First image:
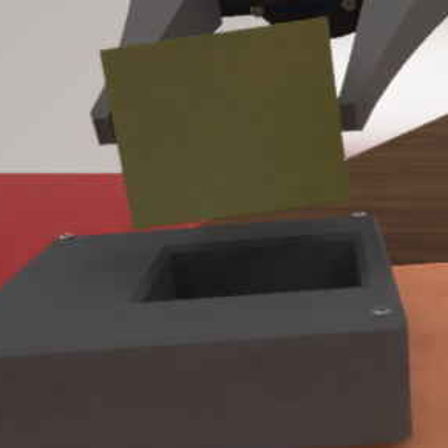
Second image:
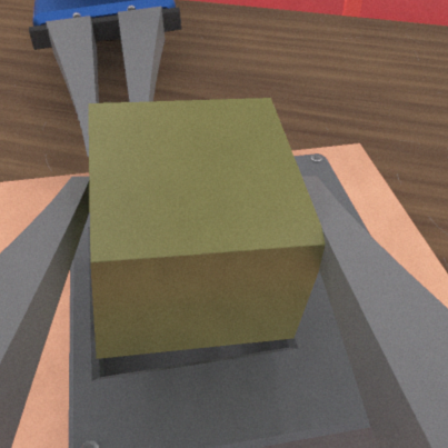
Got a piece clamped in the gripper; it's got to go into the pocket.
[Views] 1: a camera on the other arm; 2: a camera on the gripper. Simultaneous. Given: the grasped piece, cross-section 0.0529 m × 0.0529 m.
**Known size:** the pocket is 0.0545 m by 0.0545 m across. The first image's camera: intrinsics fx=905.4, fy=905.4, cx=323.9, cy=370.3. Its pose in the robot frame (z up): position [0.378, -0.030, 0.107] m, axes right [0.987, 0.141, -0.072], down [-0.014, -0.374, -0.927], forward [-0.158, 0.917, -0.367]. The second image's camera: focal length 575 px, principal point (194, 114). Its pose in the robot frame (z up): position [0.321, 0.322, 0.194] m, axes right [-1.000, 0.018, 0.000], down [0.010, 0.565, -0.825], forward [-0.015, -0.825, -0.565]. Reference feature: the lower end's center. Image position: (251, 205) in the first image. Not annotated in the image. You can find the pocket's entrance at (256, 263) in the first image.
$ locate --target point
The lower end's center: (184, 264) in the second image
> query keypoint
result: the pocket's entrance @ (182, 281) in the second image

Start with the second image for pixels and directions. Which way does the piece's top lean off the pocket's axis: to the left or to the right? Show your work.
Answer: Lower end at (184, 264)
30 mm back along its center line: (192, 196)
If it were straight, that would be at (183, 188)
The difference has a component of 8.7 px to the right
At about 3.75 px/mm, that's 8.7 / 3.75 = 2.3 mm
Its top leans asin(2.3 / 30) = 4° that way, so its lower end points to the left
Answer: Right

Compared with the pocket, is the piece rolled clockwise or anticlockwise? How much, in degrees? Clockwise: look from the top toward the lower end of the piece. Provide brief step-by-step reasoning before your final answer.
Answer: Across its lower end, its midline runs from (94, 271) to (269, 257)
Matched to the pocket, that would run from (94, 272) to (269, 256)
So it's rolled about 1° clockwise
Answer: Clockwise, 1°

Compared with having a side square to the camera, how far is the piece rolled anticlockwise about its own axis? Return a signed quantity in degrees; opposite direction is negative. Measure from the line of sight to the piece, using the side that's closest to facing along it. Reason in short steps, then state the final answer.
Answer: Across its lower end, its midline runs from (94, 271) to (269, 257)
Square to the camera, that would run from (96, 253) to (272, 274)
So it's rolled about 13° anticlockwise
Answer: 13

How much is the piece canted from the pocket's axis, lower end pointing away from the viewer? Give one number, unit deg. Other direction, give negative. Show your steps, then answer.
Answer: Lower end at (184, 264)
30 mm back along its center line: (192, 196)
If it were straight, that would be at (183, 188)
The difference has a component of 7.7 px toward the viewer
At about 2.54 px/mm, that's 7.7 / 2.54 = 3.0 mm
Its top leans asin(3.0 / 30) = 6° that way, so its lower end points away from the viewer
Answer: 6

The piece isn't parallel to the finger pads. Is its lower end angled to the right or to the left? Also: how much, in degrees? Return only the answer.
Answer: Left, 5°

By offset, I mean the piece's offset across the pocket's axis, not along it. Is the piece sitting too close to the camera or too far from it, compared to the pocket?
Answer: Too close

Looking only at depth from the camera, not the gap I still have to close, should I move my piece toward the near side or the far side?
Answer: Toward the far side.

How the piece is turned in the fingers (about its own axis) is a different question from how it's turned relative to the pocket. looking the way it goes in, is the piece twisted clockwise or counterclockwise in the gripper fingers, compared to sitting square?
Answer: counterclockwise

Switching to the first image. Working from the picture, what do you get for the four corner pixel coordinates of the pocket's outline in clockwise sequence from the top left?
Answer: (170, 246), (353, 233), (362, 284), (136, 300)

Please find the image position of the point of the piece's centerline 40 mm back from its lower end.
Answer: (227, 49)

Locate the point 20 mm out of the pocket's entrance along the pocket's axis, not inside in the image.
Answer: (248, 188)

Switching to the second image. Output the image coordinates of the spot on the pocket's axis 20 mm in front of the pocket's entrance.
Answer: (181, 237)

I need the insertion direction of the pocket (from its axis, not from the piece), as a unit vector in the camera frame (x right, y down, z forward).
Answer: [0.00, 0.82, 0.57]

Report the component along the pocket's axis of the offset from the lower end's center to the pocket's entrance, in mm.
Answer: 14.4 mm

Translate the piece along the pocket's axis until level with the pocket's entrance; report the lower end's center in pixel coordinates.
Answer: (184, 295)

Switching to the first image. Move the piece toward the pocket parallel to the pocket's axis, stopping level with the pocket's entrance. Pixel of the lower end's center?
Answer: (257, 258)

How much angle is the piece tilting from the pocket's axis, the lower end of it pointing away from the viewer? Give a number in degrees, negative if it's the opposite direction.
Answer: -7
